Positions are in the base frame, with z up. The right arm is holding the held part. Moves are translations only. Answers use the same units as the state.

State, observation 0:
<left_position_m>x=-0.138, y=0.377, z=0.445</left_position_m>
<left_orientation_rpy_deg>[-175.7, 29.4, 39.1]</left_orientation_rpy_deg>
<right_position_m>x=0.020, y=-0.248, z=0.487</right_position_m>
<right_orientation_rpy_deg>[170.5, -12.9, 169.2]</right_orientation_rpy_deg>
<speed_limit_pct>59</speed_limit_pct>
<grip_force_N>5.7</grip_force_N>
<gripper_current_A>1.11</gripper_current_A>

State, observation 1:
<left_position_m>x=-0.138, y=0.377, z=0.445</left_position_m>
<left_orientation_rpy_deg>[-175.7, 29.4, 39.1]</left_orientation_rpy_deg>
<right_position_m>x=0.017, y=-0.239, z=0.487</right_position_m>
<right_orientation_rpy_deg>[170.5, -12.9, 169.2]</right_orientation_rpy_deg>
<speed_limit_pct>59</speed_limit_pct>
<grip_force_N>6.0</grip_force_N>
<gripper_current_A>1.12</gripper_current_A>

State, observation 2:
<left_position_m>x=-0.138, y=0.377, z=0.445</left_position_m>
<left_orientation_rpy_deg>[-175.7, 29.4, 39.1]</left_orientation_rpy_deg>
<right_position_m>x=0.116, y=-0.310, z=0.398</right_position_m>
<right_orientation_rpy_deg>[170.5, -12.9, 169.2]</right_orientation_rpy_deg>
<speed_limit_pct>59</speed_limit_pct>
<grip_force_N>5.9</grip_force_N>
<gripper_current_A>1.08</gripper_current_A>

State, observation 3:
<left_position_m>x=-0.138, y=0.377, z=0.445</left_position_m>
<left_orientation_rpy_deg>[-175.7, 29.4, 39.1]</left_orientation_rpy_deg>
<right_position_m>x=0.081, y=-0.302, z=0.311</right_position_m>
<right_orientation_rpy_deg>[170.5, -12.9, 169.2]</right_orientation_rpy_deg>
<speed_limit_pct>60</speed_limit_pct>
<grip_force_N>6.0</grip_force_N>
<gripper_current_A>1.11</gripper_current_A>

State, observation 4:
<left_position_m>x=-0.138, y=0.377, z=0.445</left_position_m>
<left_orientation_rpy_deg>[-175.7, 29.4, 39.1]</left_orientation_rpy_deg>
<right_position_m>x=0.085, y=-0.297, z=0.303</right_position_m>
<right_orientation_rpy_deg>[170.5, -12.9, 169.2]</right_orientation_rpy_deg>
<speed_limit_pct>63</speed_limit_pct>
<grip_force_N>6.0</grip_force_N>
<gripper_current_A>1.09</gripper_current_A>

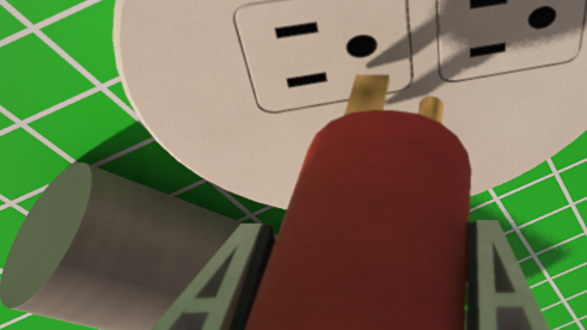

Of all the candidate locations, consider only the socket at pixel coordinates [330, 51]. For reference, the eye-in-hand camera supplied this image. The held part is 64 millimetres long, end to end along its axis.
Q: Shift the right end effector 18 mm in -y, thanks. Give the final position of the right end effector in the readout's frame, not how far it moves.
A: x=0.085, y=-0.315, z=0.303
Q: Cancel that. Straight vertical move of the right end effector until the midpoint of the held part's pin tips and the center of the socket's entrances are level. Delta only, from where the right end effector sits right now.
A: x=0.000, y=0.000, z=-0.005
